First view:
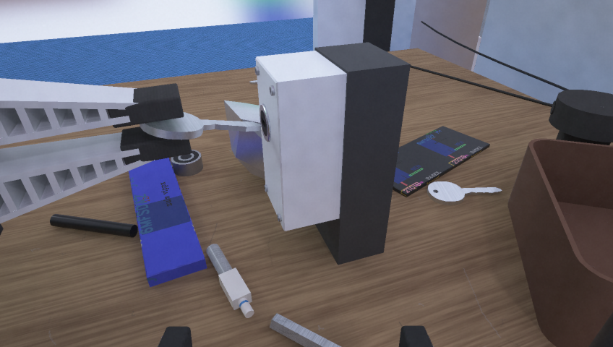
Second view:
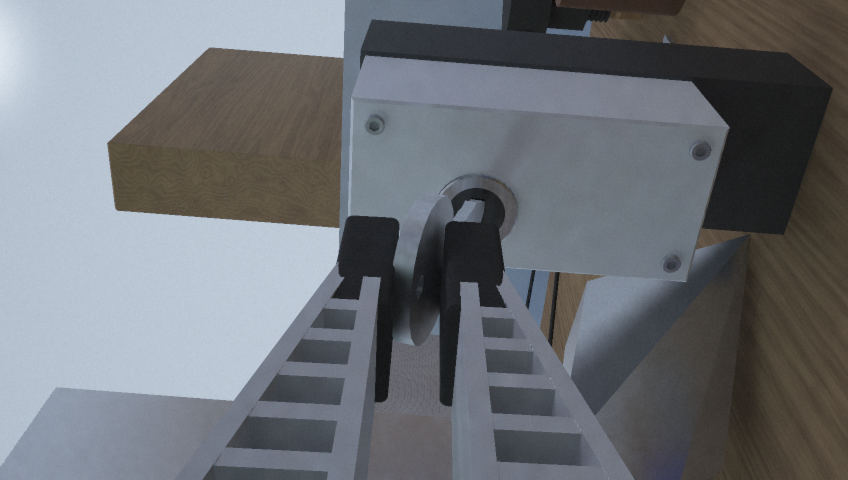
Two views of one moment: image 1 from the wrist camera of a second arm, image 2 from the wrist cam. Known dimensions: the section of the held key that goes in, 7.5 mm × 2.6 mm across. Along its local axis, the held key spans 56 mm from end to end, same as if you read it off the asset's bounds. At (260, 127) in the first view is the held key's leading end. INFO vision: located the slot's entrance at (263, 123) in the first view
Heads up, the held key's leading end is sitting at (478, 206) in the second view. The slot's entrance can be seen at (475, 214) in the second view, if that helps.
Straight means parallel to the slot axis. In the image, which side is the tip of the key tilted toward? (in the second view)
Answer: Right

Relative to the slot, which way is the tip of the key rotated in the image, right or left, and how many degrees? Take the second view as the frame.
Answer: Right, 14.0 degrees

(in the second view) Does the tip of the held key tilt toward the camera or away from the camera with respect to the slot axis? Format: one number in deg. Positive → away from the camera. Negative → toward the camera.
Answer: 12.2

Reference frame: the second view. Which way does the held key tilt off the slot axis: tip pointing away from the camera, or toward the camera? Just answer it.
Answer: away

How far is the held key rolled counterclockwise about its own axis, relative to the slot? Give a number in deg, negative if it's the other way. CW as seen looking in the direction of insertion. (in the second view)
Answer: 1.3

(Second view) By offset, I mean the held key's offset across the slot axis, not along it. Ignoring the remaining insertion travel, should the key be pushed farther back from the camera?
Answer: Yes.

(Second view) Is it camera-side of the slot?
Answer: Yes.
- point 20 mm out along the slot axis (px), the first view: (225, 129)
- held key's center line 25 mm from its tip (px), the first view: (212, 125)
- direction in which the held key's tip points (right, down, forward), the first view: [0.84, -0.03, 0.54]
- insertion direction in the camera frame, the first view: [0.94, -0.18, 0.27]
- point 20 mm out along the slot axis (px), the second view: (478, 257)
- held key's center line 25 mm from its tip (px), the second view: (450, 238)
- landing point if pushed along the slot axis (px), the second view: (478, 200)
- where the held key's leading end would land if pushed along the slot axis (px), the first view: (265, 126)

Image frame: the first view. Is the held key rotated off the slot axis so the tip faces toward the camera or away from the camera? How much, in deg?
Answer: 15.8 deg away

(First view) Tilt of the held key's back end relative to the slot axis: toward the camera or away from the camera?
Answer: toward

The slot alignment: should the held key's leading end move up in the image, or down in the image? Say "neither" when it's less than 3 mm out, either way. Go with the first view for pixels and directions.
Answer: neither

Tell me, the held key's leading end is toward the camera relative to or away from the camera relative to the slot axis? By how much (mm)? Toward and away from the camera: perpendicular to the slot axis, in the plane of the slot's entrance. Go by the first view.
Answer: 3.1 mm toward

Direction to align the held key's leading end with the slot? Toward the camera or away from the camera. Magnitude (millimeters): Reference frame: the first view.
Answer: 3.1 mm away
